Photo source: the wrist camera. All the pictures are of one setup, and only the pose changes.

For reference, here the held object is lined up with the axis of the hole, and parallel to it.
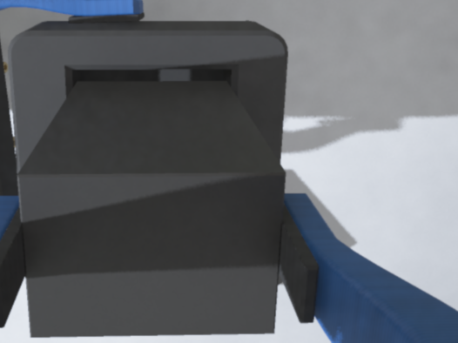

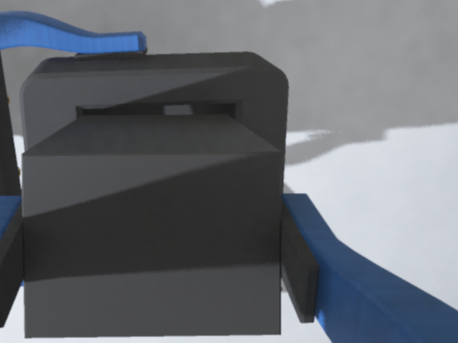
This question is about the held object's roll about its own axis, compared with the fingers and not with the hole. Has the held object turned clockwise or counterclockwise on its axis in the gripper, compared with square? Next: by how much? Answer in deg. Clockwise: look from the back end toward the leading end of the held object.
0°
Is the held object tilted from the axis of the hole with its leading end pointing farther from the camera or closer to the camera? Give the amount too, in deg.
Farther, 13°
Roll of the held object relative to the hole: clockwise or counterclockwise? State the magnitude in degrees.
Clockwise, 1°
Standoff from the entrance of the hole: 7.5 mm

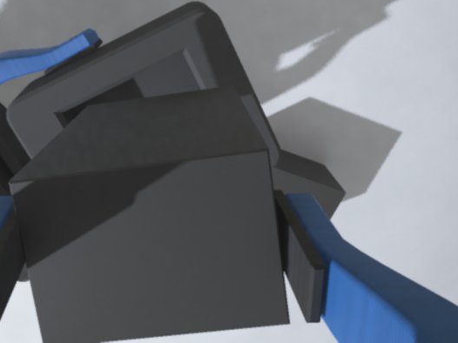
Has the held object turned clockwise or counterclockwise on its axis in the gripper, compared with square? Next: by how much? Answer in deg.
Counterclockwise, 9°
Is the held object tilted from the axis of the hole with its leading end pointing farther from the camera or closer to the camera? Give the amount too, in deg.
Farther, 6°
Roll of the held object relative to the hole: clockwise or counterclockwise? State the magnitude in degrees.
Clockwise, 18°
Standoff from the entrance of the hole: 28.6 mm

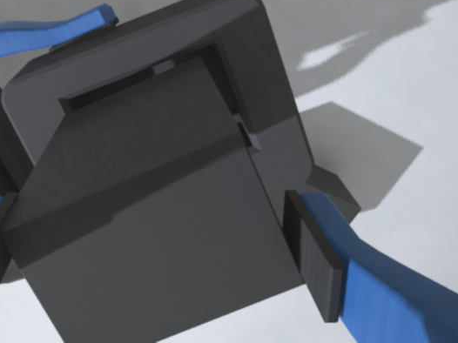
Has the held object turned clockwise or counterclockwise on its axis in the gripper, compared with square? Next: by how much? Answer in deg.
Counterclockwise, 24°
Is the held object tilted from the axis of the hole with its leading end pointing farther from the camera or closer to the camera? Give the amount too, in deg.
Farther, 3°
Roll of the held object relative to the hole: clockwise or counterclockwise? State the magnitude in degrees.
Counterclockwise, 3°
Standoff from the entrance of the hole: 3.6 mm

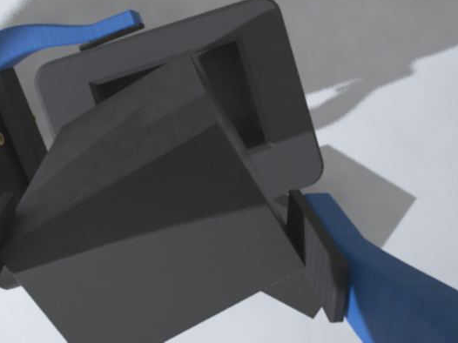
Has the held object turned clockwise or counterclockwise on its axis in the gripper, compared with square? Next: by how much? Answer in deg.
Counterclockwise, 32°
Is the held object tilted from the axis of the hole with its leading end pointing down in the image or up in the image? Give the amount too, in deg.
Up, 8°
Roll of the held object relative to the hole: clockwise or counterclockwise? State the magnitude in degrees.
Counterclockwise, 14°
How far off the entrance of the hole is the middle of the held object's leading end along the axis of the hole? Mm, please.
Unclear from nearly end-on: probably 0 to 17 mm. A look from the side would help.

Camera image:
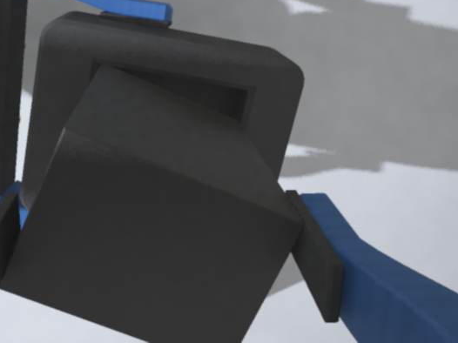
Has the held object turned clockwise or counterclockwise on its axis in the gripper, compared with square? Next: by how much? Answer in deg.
Clockwise, 24°
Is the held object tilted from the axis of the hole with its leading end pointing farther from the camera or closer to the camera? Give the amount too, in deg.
Farther, 2°
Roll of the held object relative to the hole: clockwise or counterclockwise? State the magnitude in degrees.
Clockwise, 13°
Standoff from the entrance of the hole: 8.9 mm

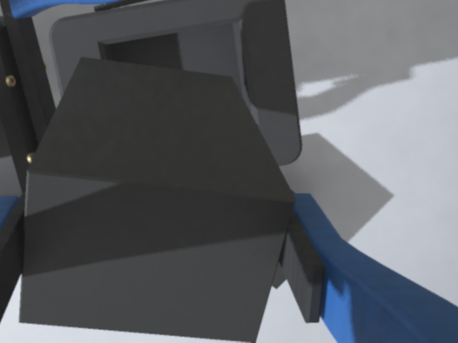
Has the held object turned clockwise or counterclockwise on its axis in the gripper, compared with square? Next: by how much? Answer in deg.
Clockwise, 8°
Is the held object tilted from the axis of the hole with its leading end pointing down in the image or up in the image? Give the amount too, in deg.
Up, 10°
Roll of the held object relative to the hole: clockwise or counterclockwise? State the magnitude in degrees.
Clockwise, 18°
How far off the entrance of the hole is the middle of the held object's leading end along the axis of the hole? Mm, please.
Unclear from nearly end-on: probably 15 to 34 mm. A look from the side would help.

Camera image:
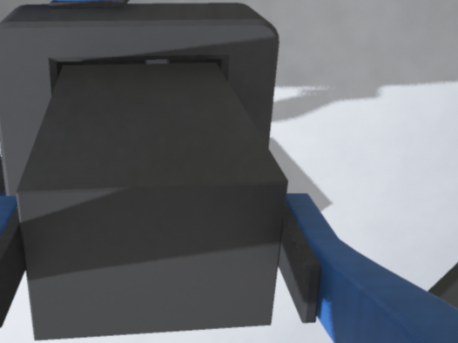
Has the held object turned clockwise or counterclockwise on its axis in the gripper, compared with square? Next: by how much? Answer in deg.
0°
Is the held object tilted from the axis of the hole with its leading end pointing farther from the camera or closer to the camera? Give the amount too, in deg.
0°
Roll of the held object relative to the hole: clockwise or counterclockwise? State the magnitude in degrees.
0°
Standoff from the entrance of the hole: 1.4 mm
